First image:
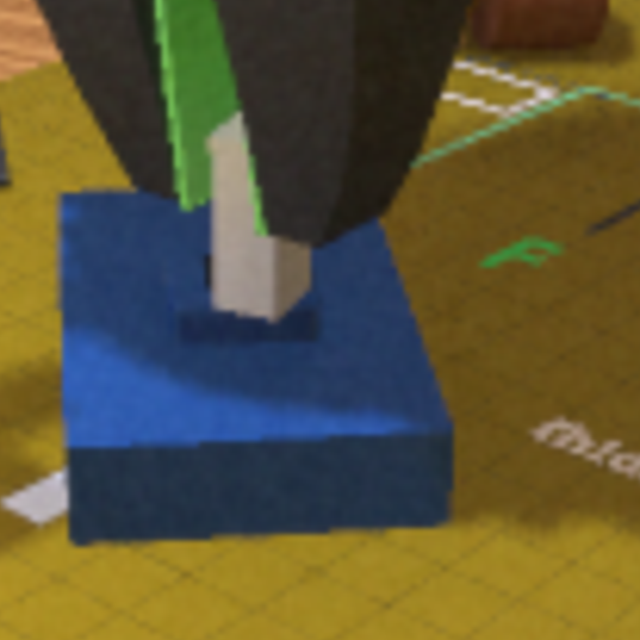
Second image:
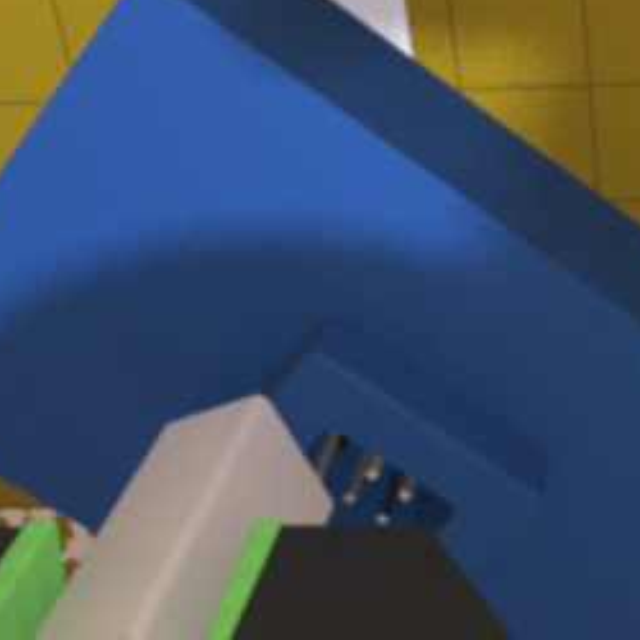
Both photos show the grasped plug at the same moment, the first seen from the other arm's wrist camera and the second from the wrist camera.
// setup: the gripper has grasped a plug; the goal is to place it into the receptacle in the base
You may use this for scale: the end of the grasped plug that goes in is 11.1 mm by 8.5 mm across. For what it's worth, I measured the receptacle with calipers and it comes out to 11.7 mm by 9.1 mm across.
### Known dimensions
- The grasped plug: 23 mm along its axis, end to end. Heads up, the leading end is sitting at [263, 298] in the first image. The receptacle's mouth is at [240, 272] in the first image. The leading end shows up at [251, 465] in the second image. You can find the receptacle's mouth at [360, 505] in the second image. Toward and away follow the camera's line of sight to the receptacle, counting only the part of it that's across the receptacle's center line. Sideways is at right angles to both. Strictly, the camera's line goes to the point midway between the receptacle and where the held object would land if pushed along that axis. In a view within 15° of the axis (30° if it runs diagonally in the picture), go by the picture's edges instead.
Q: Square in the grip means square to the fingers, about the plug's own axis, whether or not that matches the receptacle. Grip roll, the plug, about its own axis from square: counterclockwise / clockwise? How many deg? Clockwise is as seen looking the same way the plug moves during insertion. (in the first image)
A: counterclockwise, 23 deg
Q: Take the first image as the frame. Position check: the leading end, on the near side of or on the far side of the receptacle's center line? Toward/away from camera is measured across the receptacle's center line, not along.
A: near side
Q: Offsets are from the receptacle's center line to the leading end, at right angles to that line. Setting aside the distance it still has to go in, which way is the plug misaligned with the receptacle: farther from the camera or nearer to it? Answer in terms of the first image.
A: Nearer
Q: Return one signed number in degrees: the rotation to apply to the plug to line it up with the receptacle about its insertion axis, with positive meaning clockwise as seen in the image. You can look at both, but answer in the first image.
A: -29
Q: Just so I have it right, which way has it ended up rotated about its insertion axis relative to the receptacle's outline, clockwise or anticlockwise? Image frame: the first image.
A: Clockwise
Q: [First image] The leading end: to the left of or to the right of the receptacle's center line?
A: right
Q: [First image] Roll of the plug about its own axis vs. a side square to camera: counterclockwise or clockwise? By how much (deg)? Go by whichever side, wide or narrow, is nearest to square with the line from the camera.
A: Hard to tell from this view: somewhere between 43 deg clockwise and 10 deg clockwise. A closer look or another angle would help.
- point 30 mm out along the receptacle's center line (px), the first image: [241, 46]
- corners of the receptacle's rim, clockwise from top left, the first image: [201, 254], [272, 251], [281, 290], [208, 293]
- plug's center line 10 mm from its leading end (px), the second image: [194, 577]
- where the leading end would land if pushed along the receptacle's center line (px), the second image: [251, 463]
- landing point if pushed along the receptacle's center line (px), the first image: [263, 299]
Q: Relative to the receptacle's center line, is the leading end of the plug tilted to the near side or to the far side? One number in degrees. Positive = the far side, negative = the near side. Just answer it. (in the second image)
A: 0
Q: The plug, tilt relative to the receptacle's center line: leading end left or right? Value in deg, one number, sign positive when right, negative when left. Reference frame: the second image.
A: 0
